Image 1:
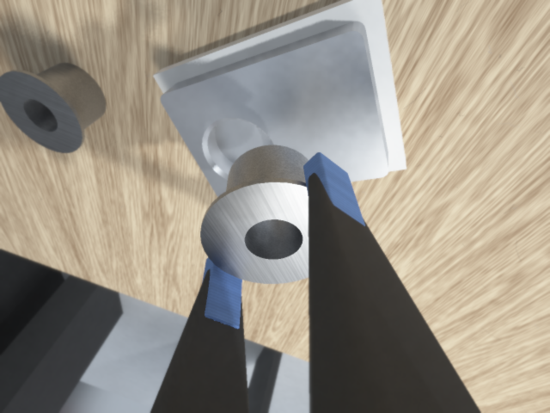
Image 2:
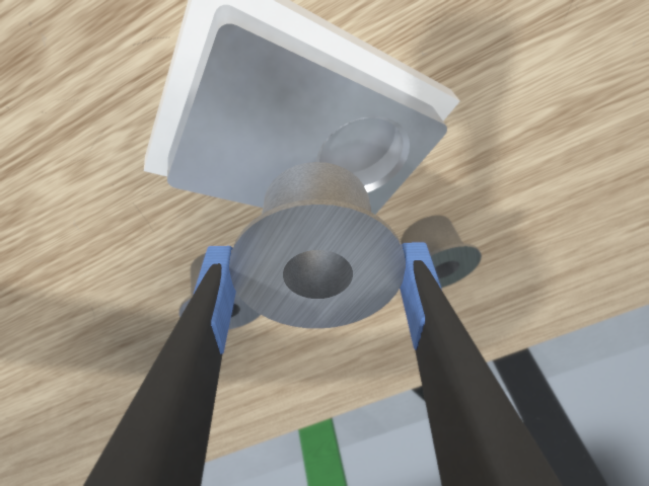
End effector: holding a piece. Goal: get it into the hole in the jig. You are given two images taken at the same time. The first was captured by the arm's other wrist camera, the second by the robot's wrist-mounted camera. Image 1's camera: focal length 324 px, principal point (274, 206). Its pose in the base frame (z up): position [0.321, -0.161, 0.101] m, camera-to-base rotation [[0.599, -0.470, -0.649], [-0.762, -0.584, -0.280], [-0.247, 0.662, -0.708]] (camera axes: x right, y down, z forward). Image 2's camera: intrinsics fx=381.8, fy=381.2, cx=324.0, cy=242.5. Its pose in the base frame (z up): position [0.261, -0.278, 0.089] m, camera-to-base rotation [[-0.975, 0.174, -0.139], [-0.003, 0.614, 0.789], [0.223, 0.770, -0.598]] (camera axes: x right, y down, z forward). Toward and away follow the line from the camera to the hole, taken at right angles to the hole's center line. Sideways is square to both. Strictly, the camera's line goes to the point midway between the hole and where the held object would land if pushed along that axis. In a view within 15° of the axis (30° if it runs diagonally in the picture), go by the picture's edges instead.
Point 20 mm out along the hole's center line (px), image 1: (224, 178)
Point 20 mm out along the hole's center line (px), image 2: (378, 193)
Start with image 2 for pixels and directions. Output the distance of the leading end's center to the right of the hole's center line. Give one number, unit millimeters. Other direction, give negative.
-21
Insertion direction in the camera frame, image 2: [-0.22, -0.77, 0.60]
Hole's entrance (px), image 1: (239, 154)
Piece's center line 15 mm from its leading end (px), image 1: (272, 210)
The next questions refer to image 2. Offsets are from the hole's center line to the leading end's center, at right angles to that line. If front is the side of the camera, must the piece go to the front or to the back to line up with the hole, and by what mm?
To the back, 19 mm.
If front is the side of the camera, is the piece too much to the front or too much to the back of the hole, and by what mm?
Too much to the front, 19 mm.
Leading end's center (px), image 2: (316, 209)
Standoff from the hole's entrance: 34 mm
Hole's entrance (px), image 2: (363, 159)
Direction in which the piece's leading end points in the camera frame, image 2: [-0.02, -0.66, 0.75]
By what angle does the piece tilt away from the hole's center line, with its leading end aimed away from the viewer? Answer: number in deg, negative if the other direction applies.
+14
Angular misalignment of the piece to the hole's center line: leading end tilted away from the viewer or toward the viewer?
Away
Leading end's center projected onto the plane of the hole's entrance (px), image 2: (297, 143)
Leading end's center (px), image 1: (272, 183)
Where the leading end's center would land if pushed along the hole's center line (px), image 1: (291, 137)
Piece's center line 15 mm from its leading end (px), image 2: (317, 239)
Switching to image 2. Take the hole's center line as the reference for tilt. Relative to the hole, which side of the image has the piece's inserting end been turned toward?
Right
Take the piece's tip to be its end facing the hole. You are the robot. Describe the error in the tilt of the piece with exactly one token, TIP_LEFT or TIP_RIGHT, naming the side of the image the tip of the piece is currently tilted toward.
TIP_RIGHT
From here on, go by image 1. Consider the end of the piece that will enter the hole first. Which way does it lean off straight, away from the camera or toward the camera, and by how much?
Away from the camera, 8°
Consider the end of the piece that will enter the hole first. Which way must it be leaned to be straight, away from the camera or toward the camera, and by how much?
Toward the camera, 8°
